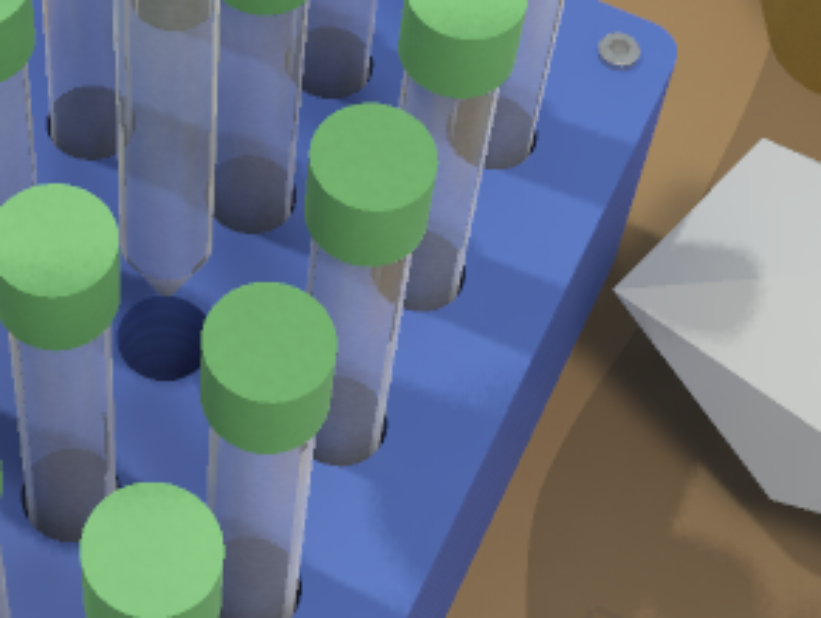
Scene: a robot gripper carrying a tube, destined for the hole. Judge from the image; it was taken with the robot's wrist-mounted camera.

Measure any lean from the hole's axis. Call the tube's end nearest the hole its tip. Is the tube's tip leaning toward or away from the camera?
It's leaning toward the camera.

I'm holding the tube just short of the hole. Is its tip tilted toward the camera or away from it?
Toward the camera.

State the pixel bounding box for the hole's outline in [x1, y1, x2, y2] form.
[117, 295, 212, 381]

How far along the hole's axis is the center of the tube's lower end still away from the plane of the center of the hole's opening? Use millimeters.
11 mm

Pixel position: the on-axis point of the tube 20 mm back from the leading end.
x=166, y=154

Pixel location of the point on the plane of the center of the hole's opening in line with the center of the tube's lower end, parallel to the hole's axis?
x=166, y=345

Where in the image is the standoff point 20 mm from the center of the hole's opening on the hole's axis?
x=165, y=226

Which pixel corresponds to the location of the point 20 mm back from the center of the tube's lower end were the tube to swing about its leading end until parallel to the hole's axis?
x=166, y=166

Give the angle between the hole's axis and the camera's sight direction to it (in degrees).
28.4

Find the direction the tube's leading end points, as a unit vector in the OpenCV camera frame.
[0.02, 0.66, 0.75]

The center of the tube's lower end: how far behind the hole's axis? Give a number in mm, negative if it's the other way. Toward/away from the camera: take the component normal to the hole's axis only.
-1

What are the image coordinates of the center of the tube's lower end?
x=166, y=286

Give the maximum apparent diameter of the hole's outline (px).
96

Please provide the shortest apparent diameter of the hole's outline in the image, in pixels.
85

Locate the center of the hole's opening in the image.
x=164, y=337
